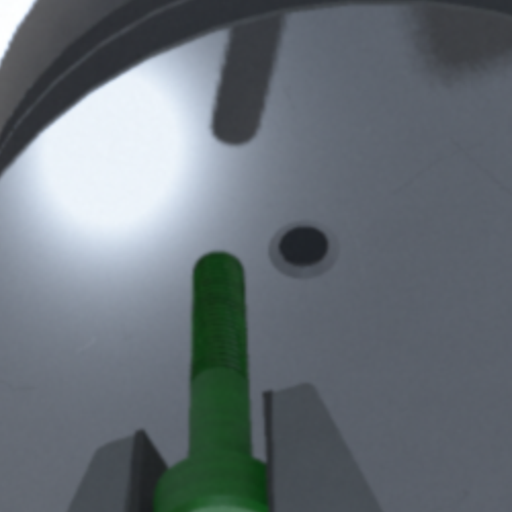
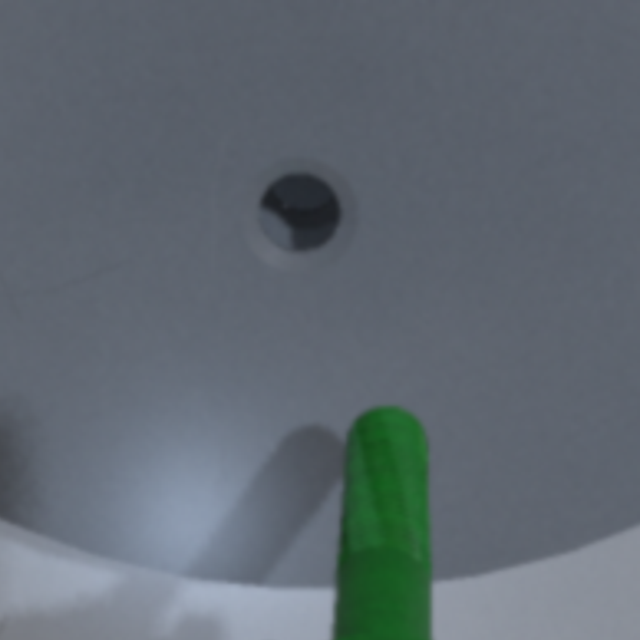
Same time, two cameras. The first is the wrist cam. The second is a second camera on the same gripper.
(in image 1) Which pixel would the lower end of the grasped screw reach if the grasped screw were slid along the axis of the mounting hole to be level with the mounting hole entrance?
(217,192)
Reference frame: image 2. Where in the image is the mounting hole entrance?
(299,215)
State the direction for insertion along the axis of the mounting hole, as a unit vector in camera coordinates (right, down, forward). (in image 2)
[-0.03, -0.30, 0.95]
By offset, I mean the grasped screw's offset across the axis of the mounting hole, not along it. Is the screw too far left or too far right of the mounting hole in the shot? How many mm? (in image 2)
Right, 7.0 mm
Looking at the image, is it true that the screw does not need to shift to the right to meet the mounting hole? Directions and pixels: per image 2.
Yes
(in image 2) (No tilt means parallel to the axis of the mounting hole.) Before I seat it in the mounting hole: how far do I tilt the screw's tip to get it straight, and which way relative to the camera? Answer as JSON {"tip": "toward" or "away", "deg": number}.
{"tip": "away", "deg": 3}
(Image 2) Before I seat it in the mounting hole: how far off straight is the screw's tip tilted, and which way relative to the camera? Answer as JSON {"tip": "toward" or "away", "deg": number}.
{"tip": "toward", "deg": 3}
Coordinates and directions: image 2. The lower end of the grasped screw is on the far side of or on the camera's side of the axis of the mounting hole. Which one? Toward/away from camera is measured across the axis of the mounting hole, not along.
Far side
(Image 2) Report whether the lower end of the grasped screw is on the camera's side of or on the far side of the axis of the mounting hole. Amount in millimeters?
Far side, 12.3 mm
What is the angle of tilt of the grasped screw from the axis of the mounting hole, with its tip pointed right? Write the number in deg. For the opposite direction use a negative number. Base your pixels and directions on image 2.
1
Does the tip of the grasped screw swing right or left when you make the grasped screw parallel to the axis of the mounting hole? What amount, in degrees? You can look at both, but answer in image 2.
Left, 1°
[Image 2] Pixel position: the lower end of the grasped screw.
(387,441)
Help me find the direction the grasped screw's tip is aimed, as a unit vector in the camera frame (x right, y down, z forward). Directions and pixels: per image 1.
[0.00, -0.65, 0.76]
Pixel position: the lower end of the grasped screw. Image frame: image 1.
(218,271)
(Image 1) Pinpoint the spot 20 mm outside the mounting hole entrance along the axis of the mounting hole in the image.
(315,349)
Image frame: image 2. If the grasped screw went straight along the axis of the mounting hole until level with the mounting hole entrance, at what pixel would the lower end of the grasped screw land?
(383,366)
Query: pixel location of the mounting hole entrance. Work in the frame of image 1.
(304,250)
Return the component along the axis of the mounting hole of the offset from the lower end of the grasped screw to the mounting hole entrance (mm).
16.7 mm
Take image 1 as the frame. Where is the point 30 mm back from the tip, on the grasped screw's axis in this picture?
(220,452)
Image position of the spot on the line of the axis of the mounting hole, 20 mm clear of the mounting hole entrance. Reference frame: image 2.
(289,285)
